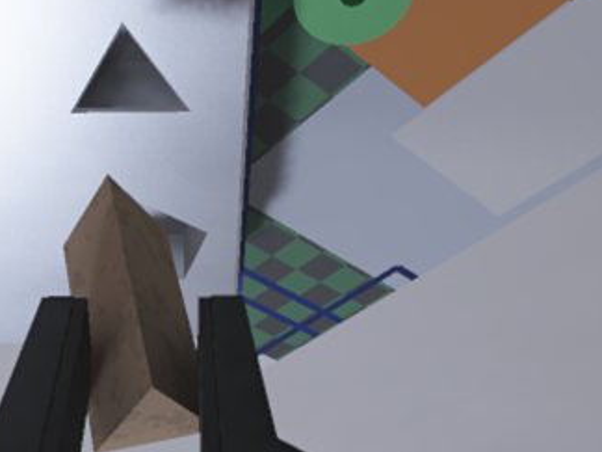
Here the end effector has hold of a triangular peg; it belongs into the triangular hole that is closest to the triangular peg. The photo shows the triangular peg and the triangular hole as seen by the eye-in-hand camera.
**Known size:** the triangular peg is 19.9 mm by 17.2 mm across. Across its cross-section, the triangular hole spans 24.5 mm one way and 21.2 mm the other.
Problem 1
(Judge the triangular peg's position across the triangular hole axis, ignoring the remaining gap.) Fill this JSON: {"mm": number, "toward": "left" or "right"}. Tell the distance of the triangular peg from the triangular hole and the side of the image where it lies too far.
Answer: {"mm": 1.5, "toward": "left"}
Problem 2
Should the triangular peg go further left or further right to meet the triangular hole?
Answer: right
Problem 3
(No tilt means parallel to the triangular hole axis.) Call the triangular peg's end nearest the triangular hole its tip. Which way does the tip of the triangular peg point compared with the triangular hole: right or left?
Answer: Left
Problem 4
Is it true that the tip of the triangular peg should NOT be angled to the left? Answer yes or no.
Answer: yes
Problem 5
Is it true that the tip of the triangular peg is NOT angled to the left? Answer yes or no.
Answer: no
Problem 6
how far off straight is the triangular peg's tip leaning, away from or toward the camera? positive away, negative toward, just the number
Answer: +2°
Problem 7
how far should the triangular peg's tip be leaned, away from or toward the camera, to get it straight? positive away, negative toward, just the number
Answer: -2°
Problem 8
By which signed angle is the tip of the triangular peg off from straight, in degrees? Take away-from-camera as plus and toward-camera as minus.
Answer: +2°
